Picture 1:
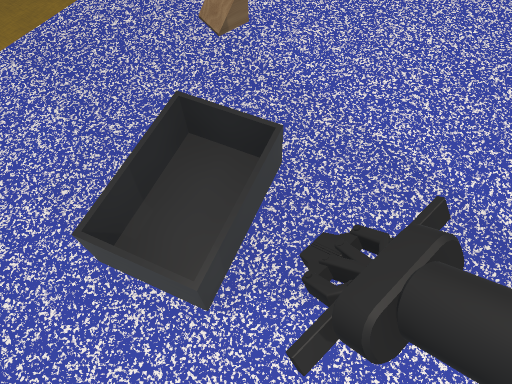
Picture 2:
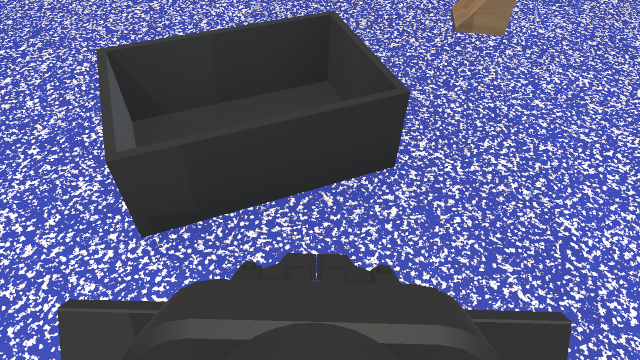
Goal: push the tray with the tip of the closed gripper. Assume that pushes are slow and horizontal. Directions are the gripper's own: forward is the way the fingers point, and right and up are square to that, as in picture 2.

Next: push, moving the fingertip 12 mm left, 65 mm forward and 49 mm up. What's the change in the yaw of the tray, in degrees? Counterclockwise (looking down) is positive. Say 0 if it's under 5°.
16
